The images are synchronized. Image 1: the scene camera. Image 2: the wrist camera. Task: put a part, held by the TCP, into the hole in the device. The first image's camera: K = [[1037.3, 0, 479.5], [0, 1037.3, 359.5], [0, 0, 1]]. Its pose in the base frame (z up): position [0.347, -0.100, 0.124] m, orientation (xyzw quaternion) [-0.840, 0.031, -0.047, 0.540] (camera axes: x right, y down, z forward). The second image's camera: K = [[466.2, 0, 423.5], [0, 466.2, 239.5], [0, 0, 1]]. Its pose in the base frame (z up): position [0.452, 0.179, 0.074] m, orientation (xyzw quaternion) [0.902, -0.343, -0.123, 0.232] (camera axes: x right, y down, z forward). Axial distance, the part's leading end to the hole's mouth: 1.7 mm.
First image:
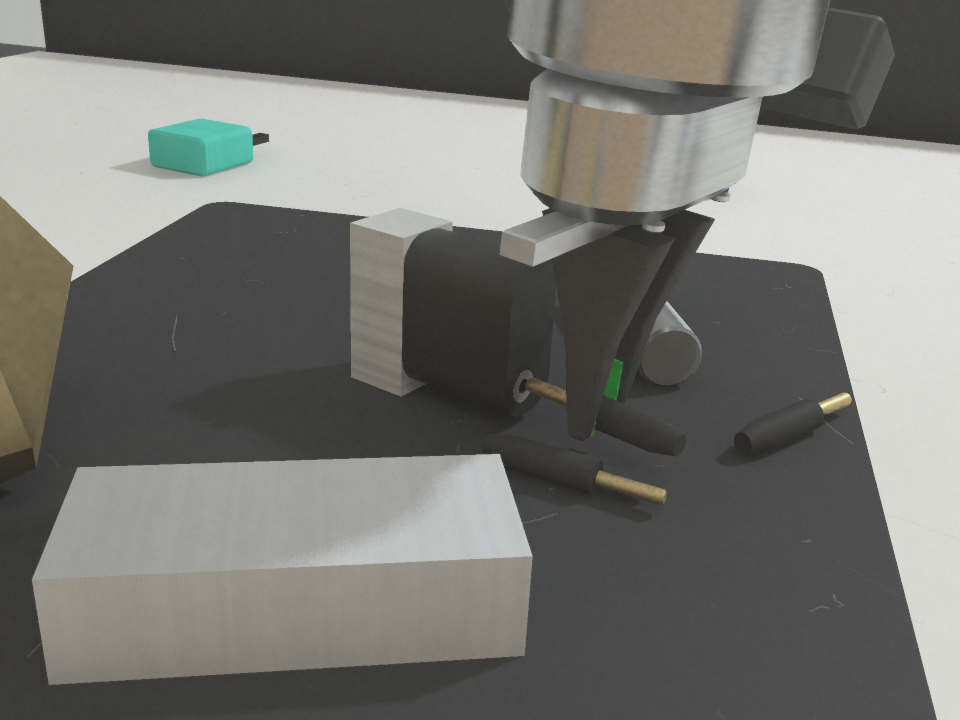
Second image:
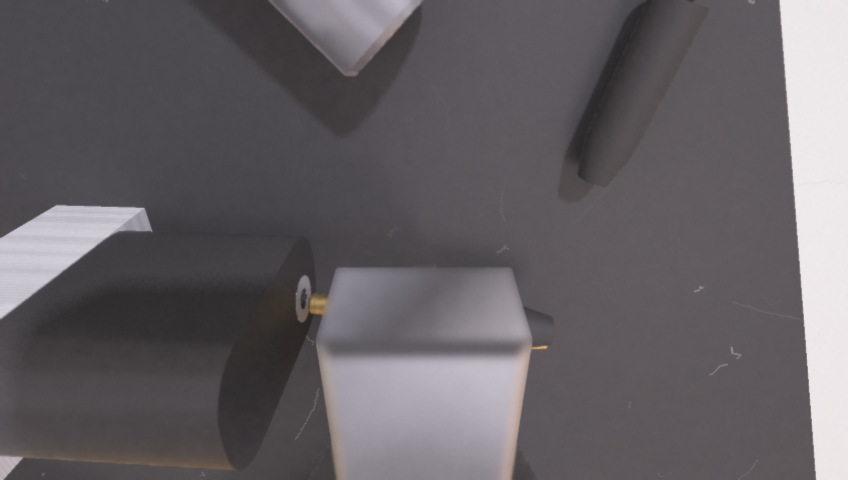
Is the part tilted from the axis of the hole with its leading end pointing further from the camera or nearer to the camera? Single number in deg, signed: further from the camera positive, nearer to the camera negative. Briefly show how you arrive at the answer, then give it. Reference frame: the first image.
If it were straight, the part would be seen about 61° from end-on
It's seen about 56° from end-on
Its back end leans 61 - 56 = 5° nearer to the camera, so its leading end points further from the camera
So: 5
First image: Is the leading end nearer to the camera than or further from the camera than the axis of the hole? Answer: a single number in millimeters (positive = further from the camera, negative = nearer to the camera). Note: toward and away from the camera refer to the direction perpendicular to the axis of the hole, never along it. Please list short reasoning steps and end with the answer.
The first image: leading end at (528, 383), hole at (523, 386)
The second image: leading end at (309, 302), hole at (303, 298)
Let g be the gap along the axis, d the offset away from the first image's camera, and s the offset downward in the first image
s ≈ -1.2 mm
In the first image it looks 1.1 mm out along the axis: 0.87 g + 0.49 d = 1.1
In the second image it looks 0.8 mm across the axis (down is positive): -0.99 d - 0.15 s = 0.8
Solving: g = 1.6 mm, d = -0.6 mm
So: -0.6
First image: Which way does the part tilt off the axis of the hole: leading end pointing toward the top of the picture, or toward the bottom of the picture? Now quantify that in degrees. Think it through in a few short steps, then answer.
Leading end at (528, 383)
30 mm back along its center line: (618, 420)
If it were straight, that would be at (623, 417)
The difference has a component of 4.7 px toward the bottom of the picture
At about 3.85 px/mm, that's 4.7 / 3.85 = 1.2 mm
Its back end leans asin(1.2 / 30) = 2° that way, so its leading end points toward the top of the picture
So: 2 deg up
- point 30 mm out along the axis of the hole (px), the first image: (617, 419)
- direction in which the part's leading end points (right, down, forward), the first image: [-0.74, -0.30, 0.60]
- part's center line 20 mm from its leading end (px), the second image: (408, 314)
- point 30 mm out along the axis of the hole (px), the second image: (450, 304)
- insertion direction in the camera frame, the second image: [-1.00, -0.03, 0.05]
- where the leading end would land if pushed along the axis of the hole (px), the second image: (301, 302)
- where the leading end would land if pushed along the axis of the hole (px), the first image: (523, 381)
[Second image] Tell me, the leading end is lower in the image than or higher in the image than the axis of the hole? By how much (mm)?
0.8 mm lower
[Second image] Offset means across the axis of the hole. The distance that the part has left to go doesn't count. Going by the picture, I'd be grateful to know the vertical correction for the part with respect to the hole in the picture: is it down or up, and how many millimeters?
Up, 0.8 mm
